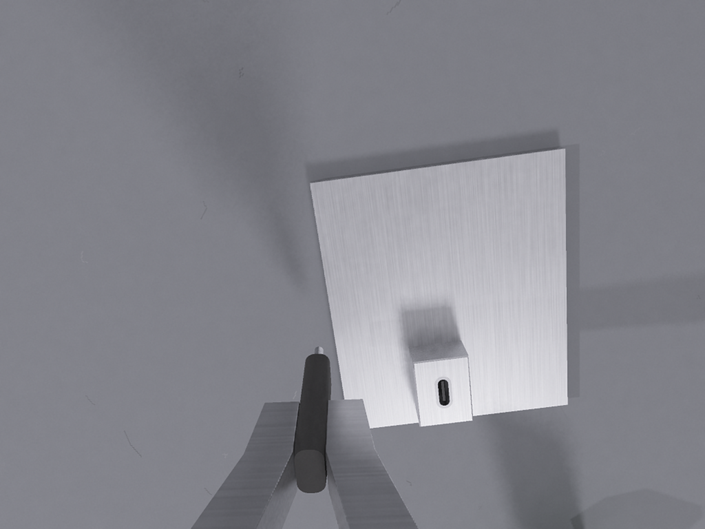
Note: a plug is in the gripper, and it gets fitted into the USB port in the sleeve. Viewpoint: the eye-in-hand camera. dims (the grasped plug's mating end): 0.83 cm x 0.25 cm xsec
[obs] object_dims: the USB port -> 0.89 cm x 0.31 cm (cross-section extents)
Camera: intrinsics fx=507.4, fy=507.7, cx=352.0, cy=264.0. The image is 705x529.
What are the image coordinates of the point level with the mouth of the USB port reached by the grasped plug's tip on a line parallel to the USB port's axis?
(319, 357)
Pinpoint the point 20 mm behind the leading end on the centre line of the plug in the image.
(316, 402)
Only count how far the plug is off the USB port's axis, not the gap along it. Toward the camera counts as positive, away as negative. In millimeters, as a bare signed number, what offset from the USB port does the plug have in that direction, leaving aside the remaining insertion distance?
16.2
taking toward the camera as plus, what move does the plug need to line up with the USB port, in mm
-16.2 mm
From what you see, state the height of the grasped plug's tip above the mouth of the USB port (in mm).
0.5
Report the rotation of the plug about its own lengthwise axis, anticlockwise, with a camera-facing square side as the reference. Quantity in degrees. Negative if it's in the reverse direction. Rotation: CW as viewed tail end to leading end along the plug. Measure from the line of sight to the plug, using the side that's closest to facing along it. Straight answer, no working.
7
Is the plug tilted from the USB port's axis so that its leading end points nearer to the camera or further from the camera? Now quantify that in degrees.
5° nearer
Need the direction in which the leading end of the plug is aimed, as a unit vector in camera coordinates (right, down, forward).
[-0.01, -0.38, 0.92]
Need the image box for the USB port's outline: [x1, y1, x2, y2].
[437, 379, 449, 405]
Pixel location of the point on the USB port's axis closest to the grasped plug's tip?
(444, 393)
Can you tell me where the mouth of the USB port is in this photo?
(443, 392)
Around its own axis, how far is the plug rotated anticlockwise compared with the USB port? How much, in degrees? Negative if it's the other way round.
-6
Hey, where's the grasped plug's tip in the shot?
(319, 358)
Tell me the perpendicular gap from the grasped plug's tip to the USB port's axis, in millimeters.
38.4
